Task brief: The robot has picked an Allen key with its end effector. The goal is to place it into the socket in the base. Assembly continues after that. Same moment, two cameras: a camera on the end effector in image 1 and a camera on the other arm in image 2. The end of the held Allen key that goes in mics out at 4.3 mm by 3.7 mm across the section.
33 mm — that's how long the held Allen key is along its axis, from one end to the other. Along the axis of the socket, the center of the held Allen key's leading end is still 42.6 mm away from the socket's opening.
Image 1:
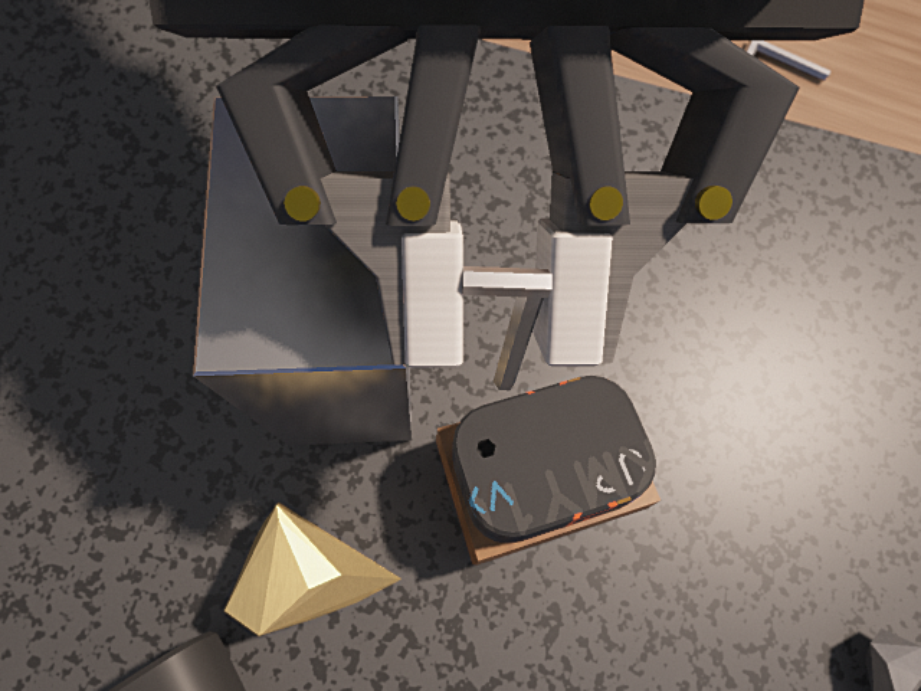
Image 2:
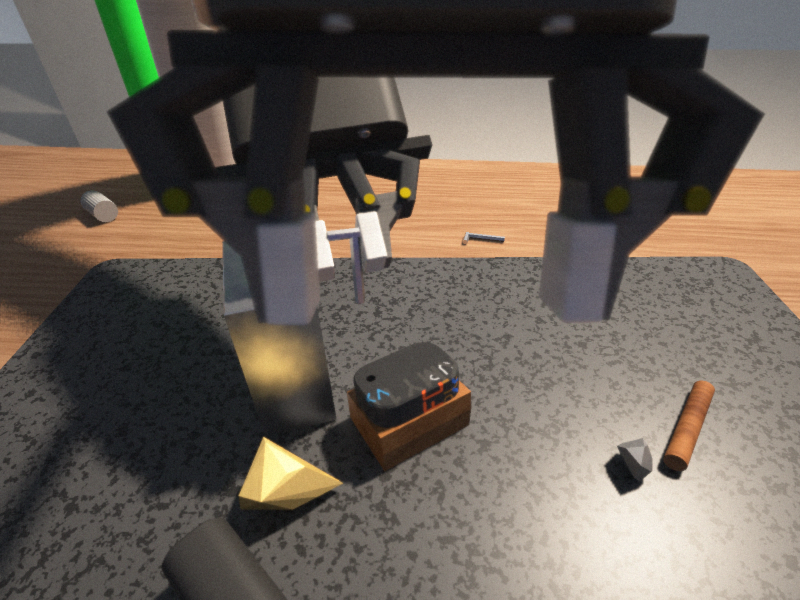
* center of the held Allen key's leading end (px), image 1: [504, 382]
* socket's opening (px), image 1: [486, 448]
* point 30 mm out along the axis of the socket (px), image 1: [494, 409]
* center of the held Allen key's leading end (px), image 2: [360, 302]
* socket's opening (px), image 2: [370, 378]
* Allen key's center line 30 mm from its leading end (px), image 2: [354, 234]
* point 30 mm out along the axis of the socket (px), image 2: [362, 327]
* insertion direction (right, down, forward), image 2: [0.08, 0.83, 0.55]
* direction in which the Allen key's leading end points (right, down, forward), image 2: [0.05, 0.90, 0.43]
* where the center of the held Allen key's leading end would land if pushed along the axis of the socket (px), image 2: [372, 376]
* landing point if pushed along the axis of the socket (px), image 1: [489, 443]
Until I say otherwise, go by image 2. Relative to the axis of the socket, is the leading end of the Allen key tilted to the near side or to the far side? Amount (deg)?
near side, 8°
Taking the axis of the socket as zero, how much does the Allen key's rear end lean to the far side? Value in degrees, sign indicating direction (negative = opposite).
8
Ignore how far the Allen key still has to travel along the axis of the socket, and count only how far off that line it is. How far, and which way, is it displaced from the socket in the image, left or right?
0.8 mm right
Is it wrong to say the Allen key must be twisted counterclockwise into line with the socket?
No
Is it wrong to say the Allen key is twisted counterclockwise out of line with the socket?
Yes
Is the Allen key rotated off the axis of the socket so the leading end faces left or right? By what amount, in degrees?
left, 3°
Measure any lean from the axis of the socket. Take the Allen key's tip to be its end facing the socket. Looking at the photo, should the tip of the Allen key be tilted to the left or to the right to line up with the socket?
To the right.
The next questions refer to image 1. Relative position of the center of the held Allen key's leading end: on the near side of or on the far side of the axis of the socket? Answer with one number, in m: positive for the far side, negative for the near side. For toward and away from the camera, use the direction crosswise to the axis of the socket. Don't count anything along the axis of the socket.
0.0013
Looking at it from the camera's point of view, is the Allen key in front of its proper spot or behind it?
behind
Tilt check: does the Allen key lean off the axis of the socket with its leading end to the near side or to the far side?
near side
